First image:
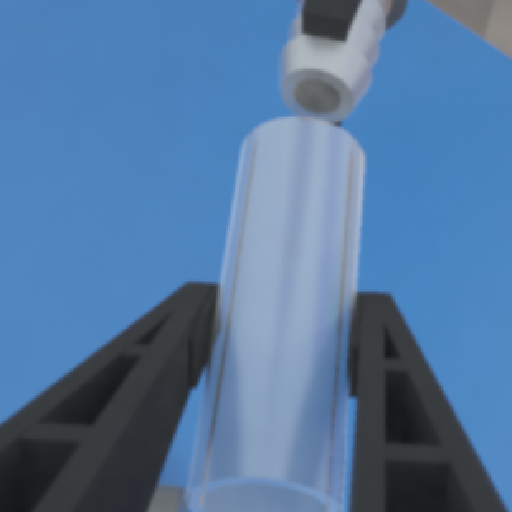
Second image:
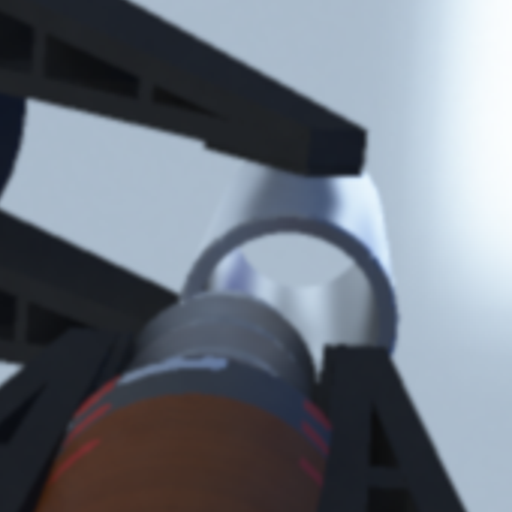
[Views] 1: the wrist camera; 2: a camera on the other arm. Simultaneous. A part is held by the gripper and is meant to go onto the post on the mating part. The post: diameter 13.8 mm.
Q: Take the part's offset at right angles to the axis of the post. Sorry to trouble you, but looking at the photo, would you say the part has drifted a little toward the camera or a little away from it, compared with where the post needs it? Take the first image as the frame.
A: away
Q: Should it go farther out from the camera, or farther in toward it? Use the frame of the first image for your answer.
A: Farther in toward the camera, 4.2 mm.
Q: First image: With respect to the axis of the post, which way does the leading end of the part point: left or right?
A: Left
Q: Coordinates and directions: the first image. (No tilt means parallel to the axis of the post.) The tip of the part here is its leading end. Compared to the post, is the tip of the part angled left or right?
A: Left.
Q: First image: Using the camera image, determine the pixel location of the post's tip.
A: (317, 96)
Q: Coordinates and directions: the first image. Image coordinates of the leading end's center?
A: (303, 157)
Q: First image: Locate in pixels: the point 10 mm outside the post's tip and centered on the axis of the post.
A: (301, 148)
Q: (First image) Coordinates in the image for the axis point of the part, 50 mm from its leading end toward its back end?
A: (265, 497)
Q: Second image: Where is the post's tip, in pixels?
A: (226, 358)
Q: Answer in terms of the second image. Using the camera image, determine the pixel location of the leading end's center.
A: (287, 323)
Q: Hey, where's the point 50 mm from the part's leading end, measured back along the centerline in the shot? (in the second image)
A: (300, 224)
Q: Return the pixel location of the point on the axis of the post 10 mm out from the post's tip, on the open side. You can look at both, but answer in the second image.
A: (234, 312)
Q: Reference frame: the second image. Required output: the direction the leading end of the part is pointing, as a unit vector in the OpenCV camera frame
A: [-0.01, 0.18, -0.98]
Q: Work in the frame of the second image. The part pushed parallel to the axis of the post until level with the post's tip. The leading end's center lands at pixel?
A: (284, 359)
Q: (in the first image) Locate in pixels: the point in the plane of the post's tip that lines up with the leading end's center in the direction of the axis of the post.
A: (315, 117)
